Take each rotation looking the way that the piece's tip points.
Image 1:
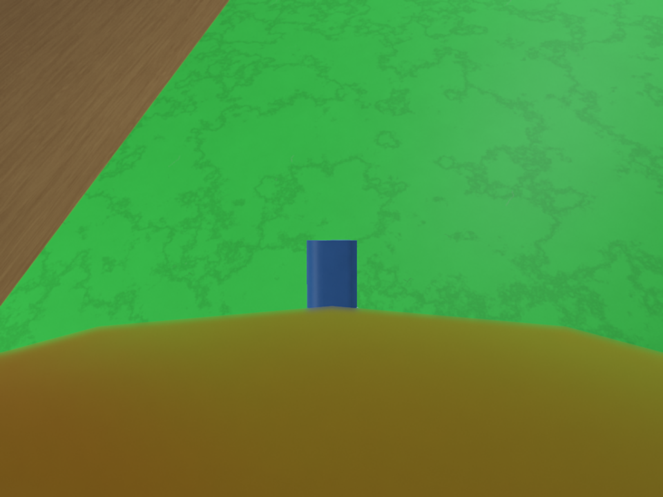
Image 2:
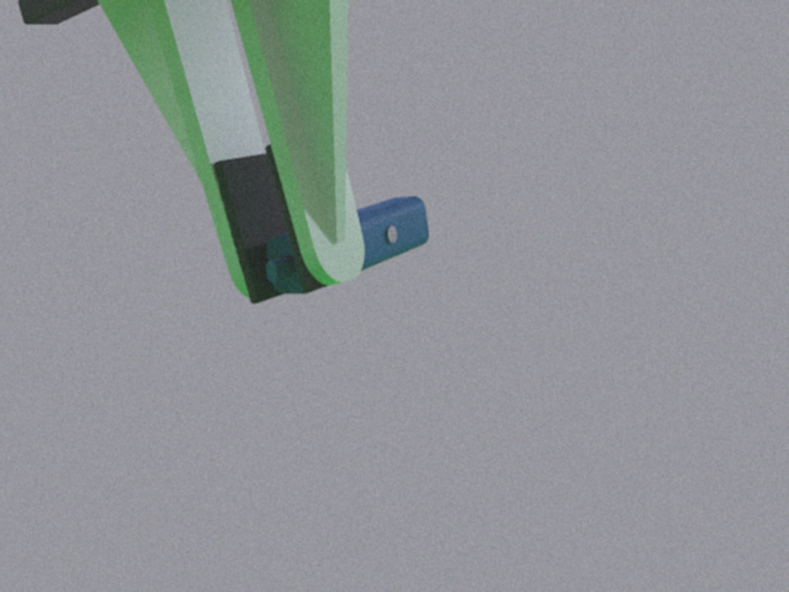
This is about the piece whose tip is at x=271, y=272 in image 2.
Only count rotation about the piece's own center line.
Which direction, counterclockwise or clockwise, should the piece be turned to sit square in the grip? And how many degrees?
Clockwise, 8.7°
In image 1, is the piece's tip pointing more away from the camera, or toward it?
Away
